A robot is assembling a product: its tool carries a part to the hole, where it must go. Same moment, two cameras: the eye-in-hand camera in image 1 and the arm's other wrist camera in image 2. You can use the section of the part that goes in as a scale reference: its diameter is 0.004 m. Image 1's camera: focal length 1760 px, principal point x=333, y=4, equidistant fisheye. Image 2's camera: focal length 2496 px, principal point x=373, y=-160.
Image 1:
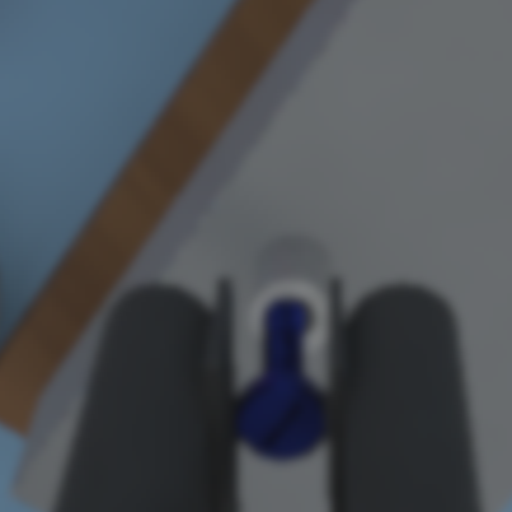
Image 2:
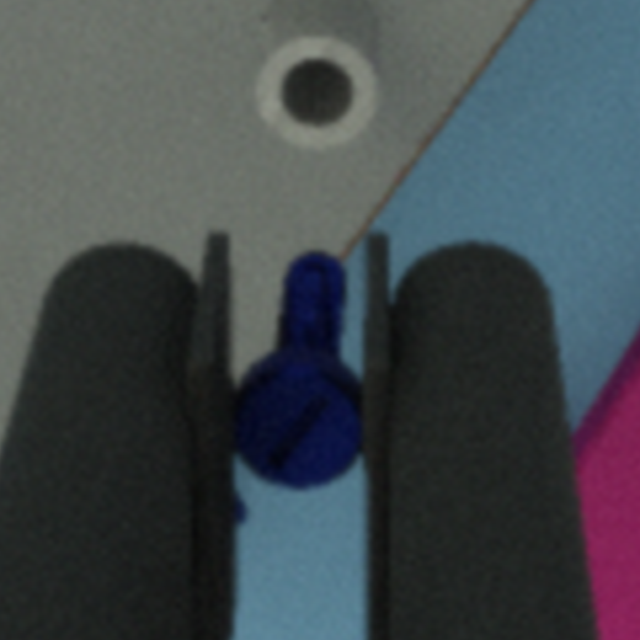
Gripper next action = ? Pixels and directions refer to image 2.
Move the part 0.7 mm to the left and 6.8 mm toward the viewer. Then slide it straight in.
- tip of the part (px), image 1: x=284, y=314
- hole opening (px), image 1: x=291, y=318
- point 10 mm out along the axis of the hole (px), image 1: x=288, y=364
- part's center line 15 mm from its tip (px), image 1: x=282, y=398
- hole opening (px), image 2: x=317, y=92
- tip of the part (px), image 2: x=316, y=278
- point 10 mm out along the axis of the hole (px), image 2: x=312, y=154
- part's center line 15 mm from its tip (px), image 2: x=302, y=393
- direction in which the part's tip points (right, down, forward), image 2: [0.03, -0.26, 0.96]
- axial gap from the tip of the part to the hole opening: 13.4 mm
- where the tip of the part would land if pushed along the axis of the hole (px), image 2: x=321, y=187
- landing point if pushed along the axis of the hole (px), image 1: x=288, y=255
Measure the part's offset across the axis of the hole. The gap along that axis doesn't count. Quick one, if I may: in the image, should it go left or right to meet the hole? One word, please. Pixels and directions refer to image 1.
right
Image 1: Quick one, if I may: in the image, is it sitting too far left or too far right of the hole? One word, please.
left
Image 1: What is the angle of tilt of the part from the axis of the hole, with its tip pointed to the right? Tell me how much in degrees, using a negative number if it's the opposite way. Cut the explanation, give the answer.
-1.5
